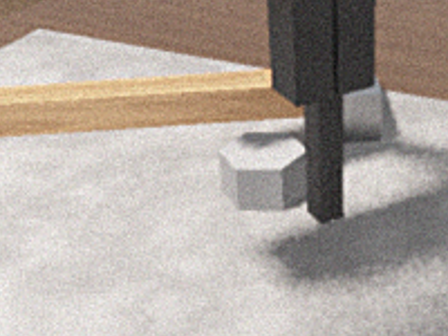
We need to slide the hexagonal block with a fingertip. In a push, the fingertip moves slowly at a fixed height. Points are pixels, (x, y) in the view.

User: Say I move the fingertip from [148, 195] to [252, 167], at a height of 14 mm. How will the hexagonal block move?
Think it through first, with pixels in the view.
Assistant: In the view, it goes mostly right.
The center of mass is at [263, 171]. Projected to the push's height, it's at [263, 164].
The push's line passes through the center of mass.
Pushing right, through the center of mass, slides it with almost no turn.
Answer: It slides along with almost no turn.
